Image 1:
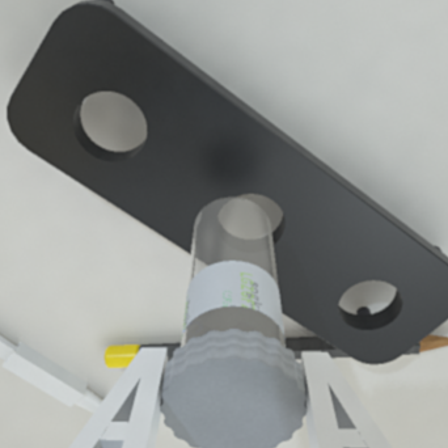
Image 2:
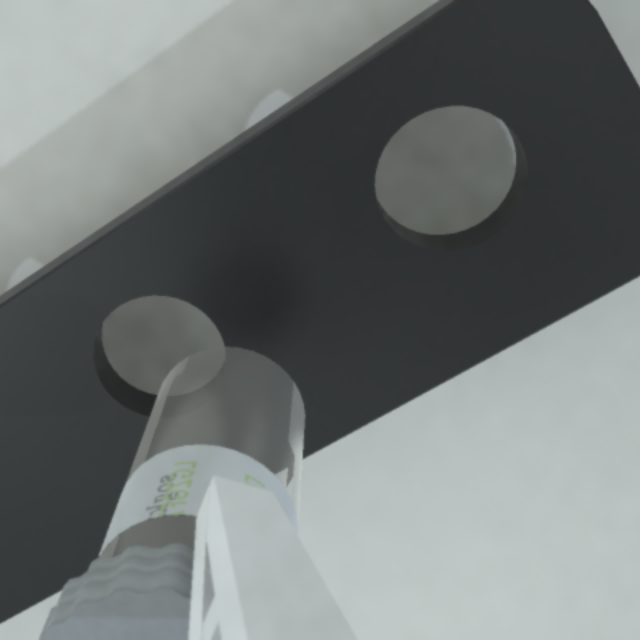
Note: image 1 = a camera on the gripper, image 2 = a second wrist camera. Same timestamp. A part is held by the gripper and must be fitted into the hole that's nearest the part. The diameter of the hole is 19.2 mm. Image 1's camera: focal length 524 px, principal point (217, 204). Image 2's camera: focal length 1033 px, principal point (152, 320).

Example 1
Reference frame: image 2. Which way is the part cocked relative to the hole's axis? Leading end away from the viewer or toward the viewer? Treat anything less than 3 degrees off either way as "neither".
neither
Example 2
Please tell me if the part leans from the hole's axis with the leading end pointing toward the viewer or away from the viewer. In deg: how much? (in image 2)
1 degree toward
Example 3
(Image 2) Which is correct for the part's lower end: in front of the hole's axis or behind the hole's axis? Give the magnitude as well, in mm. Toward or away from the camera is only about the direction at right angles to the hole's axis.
3.6 mm in front
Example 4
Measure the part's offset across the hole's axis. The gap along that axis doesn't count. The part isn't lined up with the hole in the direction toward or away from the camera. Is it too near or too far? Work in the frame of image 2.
Too near
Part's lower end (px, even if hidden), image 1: (232, 228)
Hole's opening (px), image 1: (250, 224)
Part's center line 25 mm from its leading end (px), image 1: (232, 296)
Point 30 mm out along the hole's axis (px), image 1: (253, 290)
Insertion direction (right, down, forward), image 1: [0.04, -0.47, 0.88]
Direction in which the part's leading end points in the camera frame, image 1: [0.02, -0.51, 0.86]
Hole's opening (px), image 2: (159, 358)
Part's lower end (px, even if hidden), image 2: (230, 411)
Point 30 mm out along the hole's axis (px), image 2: (130, 463)
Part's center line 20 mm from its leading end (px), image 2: (212, 496)
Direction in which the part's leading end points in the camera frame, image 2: [0.16, -0.37, 0.91]
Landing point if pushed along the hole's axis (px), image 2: (237, 349)
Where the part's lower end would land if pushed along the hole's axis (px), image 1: (233, 192)
